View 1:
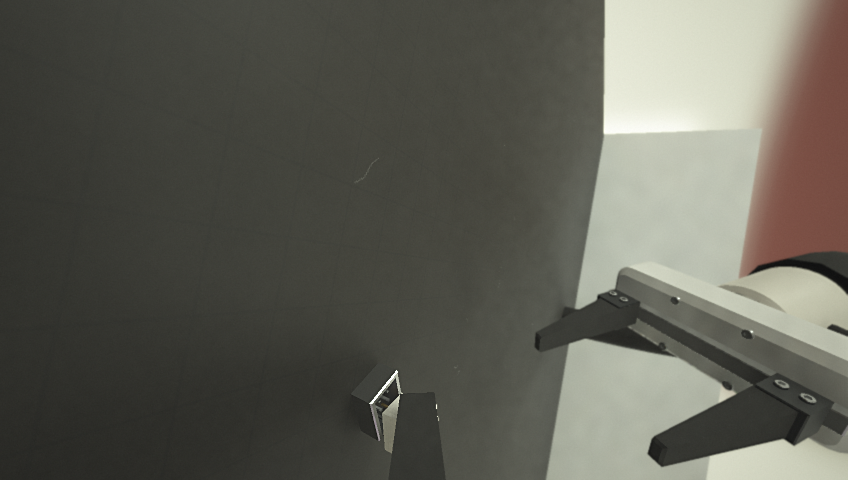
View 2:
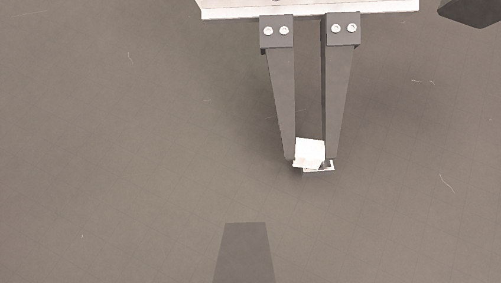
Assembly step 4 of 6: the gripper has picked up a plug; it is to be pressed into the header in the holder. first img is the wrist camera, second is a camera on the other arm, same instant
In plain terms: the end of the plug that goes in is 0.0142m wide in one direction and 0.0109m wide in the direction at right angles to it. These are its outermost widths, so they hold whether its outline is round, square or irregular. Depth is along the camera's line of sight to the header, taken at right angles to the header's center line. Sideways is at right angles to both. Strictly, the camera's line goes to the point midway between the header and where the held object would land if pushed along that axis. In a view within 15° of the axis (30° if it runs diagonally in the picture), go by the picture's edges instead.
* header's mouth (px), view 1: (389, 405)
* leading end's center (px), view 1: (392, 420)
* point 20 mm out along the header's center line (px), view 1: (442, 432)
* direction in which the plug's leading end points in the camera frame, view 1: [-0.85, -0.09, 0.52]
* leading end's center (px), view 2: (305, 159)
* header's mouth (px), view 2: (317, 159)
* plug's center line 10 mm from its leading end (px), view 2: (308, 151)
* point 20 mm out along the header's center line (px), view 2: (323, 142)
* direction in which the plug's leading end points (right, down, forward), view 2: [-0.03, 0.48, 0.88]
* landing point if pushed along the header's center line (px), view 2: (305, 159)
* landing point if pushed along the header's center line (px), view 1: (391, 419)

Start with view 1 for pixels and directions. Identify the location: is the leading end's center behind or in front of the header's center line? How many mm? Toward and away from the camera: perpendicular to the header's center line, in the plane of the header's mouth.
5.8 mm behind

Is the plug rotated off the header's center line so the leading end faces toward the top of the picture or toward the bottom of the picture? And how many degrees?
1.8° down

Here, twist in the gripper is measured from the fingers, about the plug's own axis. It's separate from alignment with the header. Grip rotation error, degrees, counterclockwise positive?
-6.9°

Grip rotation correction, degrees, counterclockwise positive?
+6.9°

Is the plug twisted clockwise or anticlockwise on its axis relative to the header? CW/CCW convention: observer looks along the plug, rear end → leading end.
clockwise

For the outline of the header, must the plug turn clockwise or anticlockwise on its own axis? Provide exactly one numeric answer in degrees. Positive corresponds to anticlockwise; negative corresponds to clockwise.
11.9

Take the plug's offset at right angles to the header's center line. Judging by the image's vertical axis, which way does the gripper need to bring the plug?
Up

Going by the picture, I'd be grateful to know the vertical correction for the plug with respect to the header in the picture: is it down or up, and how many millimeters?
Up, 3.3 mm

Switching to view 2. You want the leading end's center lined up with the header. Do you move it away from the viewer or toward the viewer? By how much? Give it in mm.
2.8 mm away
